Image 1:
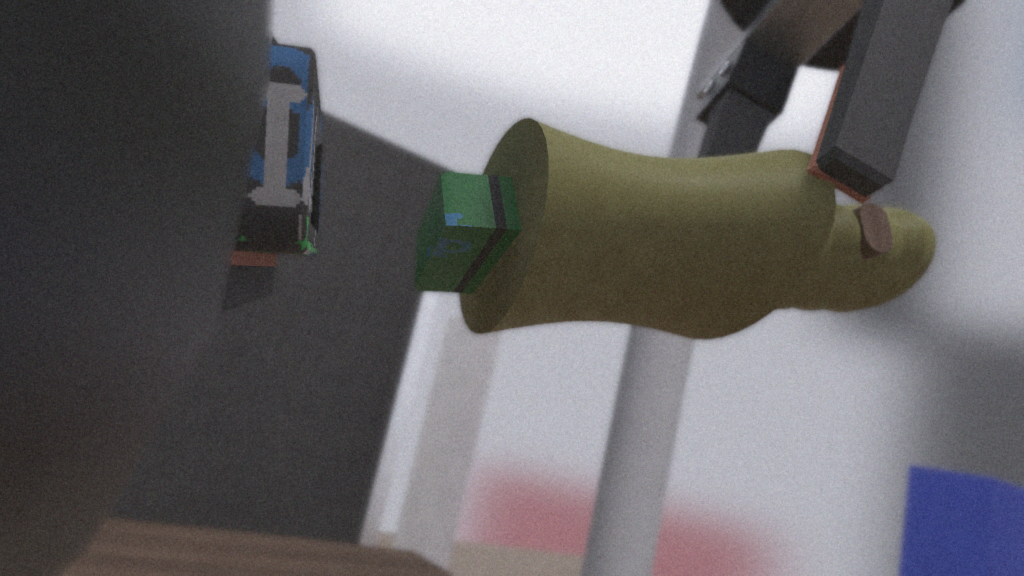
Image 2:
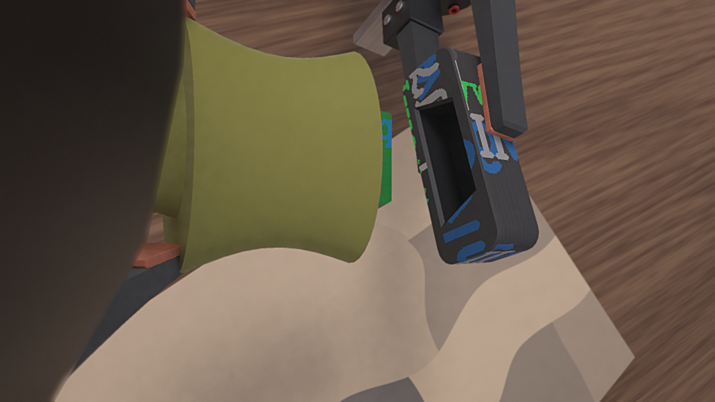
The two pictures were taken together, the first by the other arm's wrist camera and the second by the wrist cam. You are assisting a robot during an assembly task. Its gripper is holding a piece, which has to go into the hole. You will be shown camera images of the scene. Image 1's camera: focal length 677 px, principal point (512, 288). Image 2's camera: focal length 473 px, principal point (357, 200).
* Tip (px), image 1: (428, 233)
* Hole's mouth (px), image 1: (317, 178)
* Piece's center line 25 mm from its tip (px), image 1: (574, 242)
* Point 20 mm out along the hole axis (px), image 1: (446, 189)
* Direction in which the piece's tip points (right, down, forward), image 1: [-0.96, -0.04, -0.28]
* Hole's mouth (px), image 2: (444, 154)
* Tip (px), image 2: (381, 159)
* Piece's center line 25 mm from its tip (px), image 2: (300, 153)
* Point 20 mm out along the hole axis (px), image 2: (388, 147)
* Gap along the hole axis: 17.3 mm
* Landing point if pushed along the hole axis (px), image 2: (428, 164)
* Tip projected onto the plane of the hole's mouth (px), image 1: (315, 225)

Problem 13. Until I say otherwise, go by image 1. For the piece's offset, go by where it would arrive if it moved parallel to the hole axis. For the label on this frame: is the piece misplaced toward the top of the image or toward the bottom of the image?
Bottom

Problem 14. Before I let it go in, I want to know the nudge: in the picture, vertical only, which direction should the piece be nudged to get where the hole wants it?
Up

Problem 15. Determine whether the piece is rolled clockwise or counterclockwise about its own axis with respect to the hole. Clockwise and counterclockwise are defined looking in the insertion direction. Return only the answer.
Clockwise

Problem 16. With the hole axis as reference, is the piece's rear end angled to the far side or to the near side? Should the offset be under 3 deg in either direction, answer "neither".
neither

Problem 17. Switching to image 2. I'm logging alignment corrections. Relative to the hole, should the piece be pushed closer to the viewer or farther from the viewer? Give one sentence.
It should be pushed closer to the viewer.

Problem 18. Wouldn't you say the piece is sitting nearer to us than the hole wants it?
No
